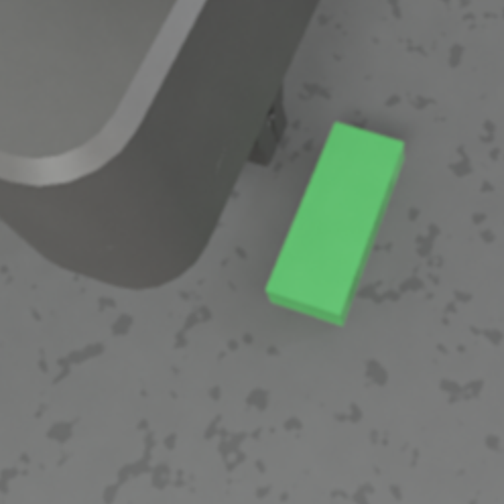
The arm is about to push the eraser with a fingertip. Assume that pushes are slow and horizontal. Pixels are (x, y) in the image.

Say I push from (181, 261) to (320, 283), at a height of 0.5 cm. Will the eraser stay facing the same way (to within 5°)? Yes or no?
No
